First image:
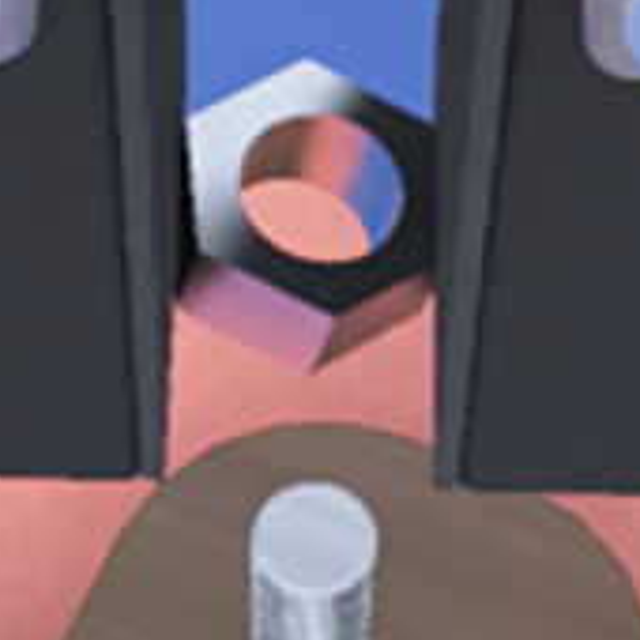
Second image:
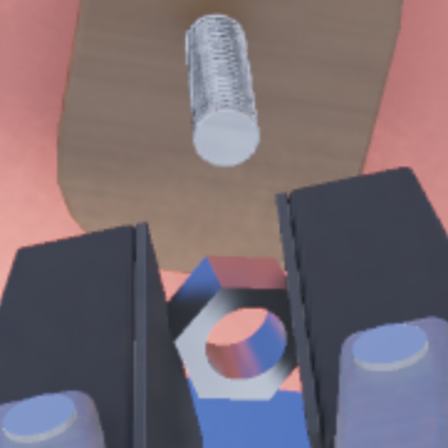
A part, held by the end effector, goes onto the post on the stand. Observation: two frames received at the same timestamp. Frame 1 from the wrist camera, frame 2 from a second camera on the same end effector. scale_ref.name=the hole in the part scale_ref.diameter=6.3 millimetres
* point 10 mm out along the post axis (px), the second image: (232, 195)

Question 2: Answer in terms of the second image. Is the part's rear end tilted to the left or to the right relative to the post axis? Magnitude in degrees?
11° right

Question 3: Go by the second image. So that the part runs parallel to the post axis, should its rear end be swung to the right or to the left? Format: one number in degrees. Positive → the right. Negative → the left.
-11
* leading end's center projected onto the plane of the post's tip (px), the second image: (212, 141)
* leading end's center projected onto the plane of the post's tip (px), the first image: (287, 536)
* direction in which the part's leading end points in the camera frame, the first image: [-0.19, 0.43, 0.88]
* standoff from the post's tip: 27 mm
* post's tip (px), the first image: (315, 537)
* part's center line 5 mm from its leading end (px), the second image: (245, 343)
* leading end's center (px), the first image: (292, 251)
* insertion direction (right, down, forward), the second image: [-0.02, -0.51, 0.86]
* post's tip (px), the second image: (226, 138)
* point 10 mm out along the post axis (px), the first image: (318, 443)
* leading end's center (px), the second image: (228, 309)

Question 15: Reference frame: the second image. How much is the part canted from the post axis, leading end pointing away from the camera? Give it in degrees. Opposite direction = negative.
1

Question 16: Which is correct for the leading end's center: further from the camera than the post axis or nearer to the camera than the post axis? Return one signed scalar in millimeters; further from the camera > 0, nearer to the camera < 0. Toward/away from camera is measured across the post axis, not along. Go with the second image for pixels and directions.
0
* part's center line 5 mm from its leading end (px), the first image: (320, 187)
